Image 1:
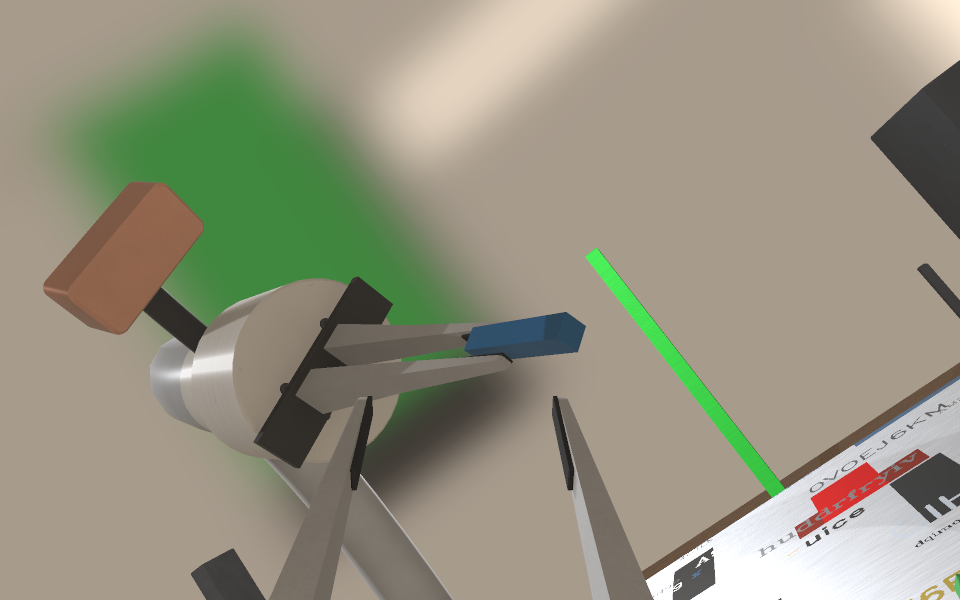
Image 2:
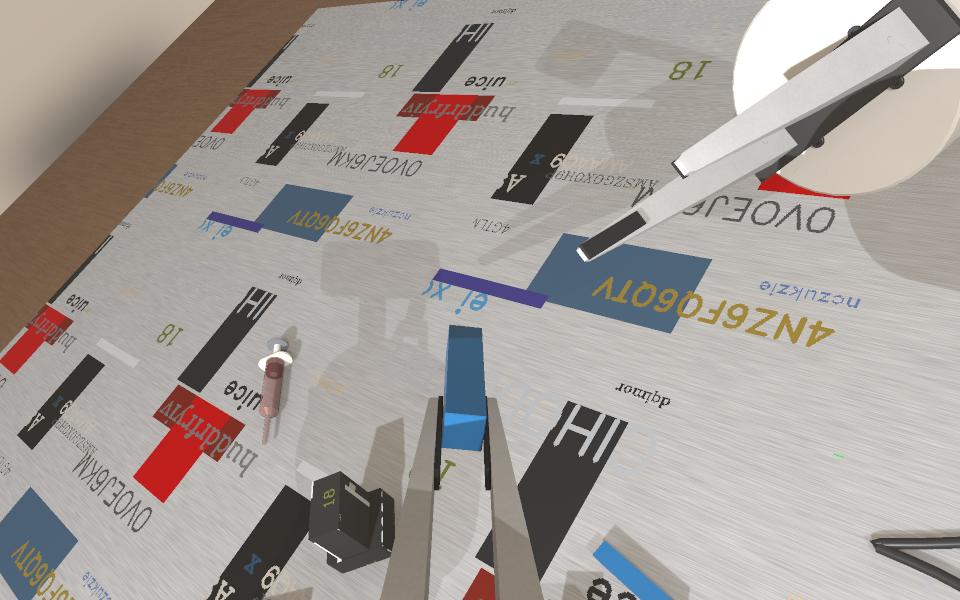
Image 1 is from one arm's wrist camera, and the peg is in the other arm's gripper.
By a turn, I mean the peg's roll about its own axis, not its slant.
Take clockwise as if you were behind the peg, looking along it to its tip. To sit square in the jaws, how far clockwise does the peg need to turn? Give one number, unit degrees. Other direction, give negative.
-6
